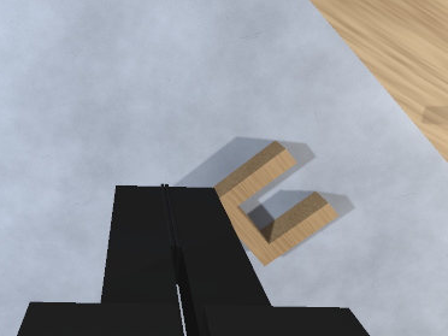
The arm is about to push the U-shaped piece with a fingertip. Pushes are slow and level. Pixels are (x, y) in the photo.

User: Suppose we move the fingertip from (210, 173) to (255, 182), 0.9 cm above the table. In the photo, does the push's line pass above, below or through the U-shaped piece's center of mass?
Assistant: Above it

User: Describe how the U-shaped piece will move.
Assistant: It slides, and turns clockwise by about 25° (seen from above).
